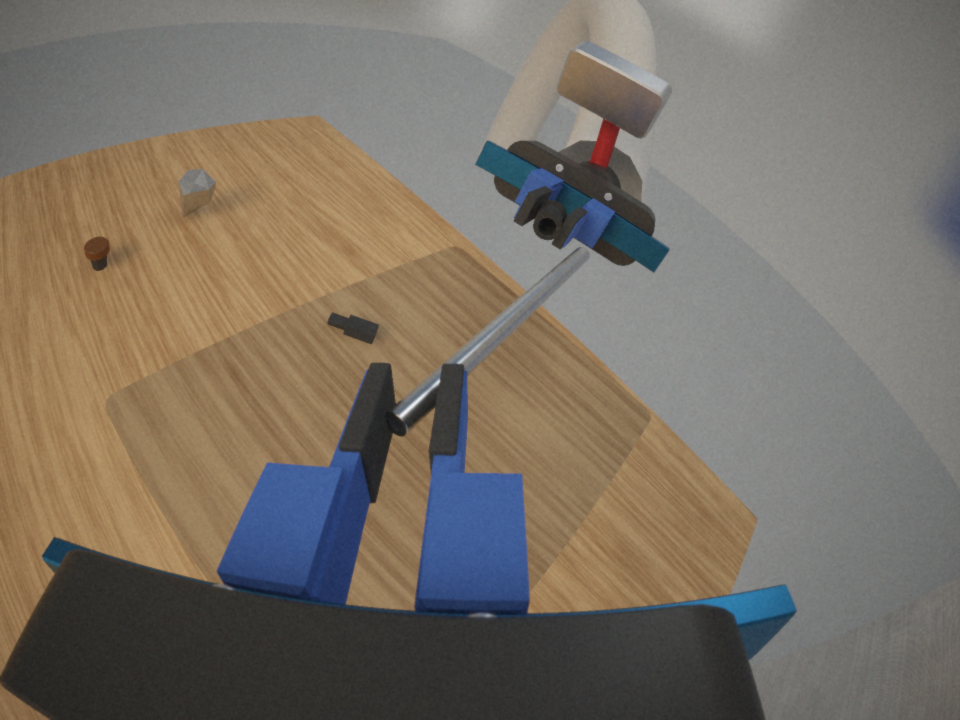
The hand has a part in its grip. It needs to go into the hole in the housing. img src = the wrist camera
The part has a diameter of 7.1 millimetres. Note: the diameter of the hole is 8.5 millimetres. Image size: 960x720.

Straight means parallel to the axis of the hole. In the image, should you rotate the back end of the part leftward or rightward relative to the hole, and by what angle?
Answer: Rightward, 18°
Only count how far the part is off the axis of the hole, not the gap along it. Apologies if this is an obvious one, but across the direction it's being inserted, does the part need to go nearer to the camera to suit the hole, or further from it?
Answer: nearer
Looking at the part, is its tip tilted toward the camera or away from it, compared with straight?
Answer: toward
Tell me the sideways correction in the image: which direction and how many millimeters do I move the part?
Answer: Left, 18 mm
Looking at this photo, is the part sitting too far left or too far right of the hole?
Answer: It's sitting too far right.
